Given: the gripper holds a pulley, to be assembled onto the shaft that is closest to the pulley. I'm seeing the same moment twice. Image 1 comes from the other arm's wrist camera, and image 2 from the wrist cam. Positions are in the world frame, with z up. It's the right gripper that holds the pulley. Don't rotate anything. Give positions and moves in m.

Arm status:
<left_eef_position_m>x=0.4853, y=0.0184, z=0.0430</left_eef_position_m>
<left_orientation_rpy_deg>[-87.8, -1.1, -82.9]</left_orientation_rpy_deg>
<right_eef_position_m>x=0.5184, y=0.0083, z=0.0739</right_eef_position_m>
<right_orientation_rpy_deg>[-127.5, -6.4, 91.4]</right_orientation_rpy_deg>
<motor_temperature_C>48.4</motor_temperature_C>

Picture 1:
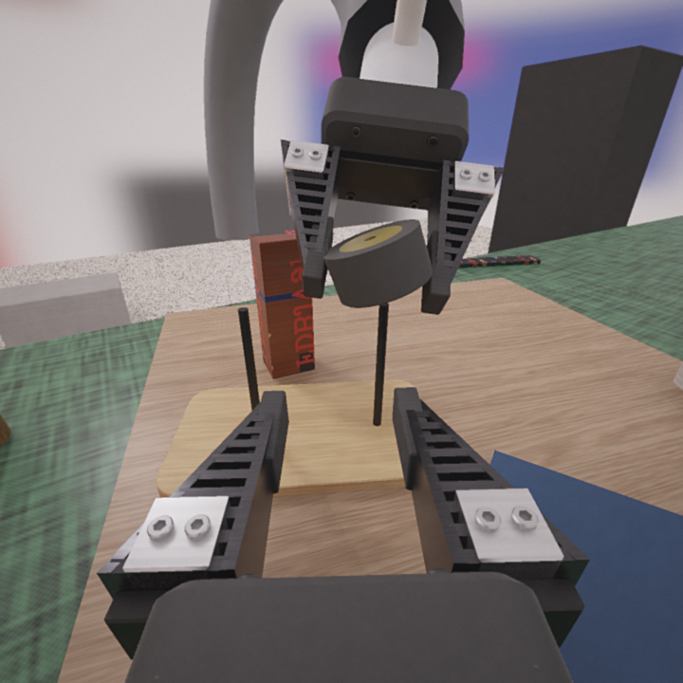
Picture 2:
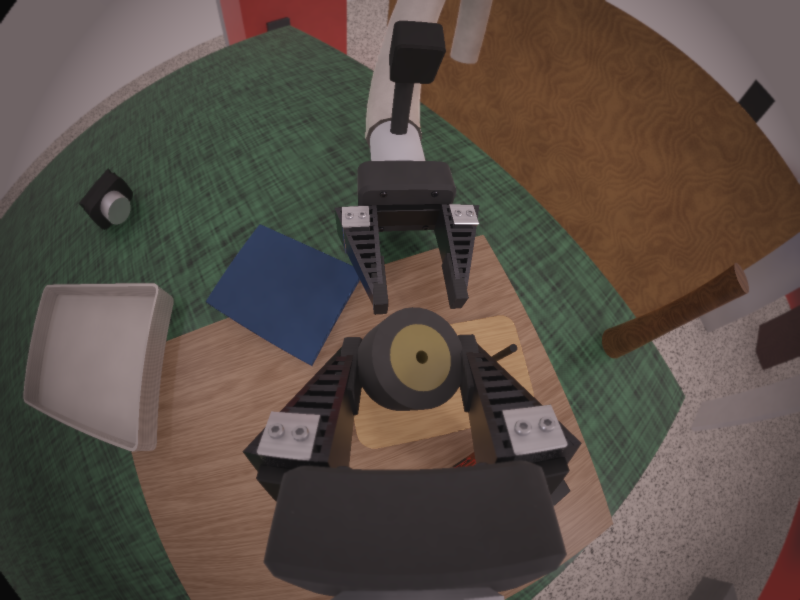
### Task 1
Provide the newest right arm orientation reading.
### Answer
[-127.5, -6.4, 91.4]
